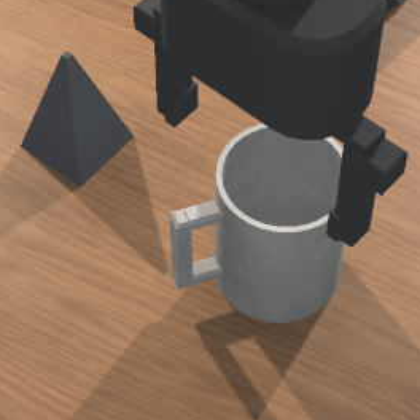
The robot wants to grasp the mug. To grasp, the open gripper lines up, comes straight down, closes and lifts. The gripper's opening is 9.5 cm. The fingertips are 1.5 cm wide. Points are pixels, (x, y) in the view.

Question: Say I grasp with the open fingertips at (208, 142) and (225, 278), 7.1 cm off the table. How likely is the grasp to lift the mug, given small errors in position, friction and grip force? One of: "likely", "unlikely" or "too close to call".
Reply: likely
